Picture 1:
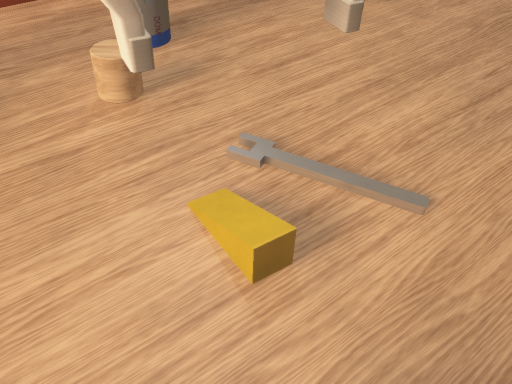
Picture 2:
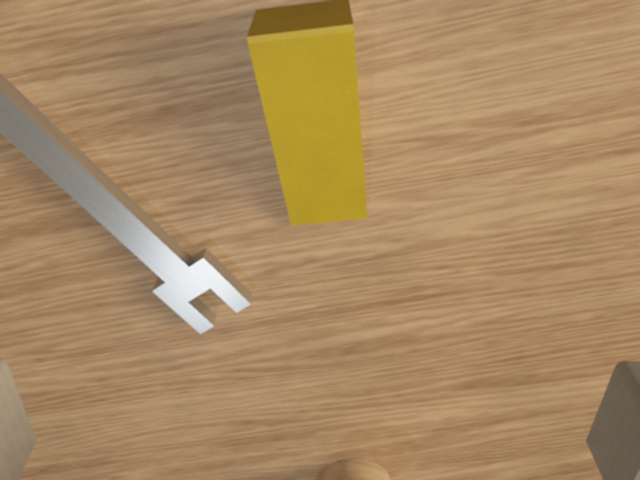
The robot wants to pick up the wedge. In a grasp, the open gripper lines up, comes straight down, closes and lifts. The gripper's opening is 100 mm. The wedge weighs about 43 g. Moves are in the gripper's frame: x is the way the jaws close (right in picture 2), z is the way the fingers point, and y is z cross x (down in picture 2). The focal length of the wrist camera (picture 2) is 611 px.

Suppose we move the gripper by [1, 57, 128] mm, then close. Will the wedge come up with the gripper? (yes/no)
no
